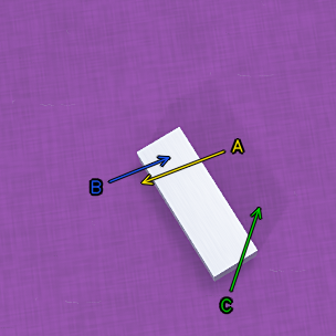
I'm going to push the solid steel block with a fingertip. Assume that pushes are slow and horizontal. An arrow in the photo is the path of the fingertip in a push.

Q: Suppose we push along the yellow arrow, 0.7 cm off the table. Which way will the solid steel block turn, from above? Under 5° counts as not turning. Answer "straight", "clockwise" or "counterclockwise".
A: counterclockwise
